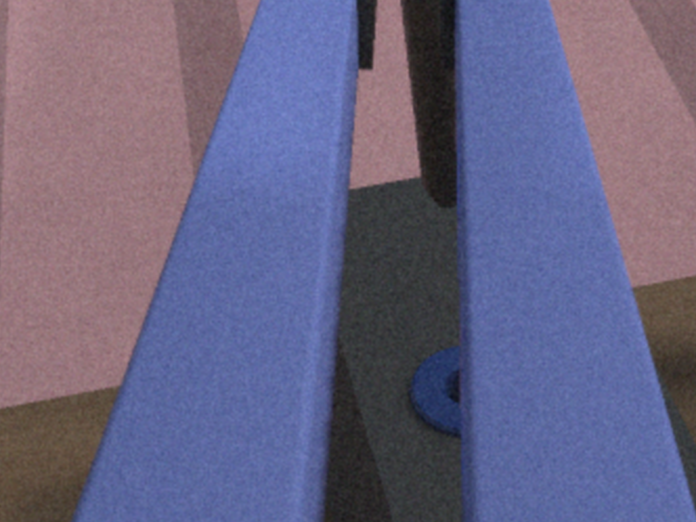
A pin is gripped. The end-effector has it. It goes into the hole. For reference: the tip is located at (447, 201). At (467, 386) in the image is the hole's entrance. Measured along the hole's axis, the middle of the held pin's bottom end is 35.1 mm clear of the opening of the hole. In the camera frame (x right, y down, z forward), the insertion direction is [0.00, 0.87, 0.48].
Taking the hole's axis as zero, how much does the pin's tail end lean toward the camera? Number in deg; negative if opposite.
0
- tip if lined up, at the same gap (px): (470, 163)
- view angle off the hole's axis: 43°
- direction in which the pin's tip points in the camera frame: [0.09, 0.87, 0.48]
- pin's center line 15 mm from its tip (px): (435, 91)

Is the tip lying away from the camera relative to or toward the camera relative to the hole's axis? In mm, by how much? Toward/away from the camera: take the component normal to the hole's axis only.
6.5 mm toward

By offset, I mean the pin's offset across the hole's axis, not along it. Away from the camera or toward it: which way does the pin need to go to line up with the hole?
away
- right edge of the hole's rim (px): (491, 386)
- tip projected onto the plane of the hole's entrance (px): (446, 428)
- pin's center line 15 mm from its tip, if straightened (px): (447, 91)

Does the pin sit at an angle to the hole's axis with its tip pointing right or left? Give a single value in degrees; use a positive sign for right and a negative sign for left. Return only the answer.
5

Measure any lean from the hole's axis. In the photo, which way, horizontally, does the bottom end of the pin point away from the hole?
Right

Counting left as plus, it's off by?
2.5 mm

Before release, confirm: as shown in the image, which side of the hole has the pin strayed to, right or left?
Left
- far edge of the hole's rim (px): (467, 368)
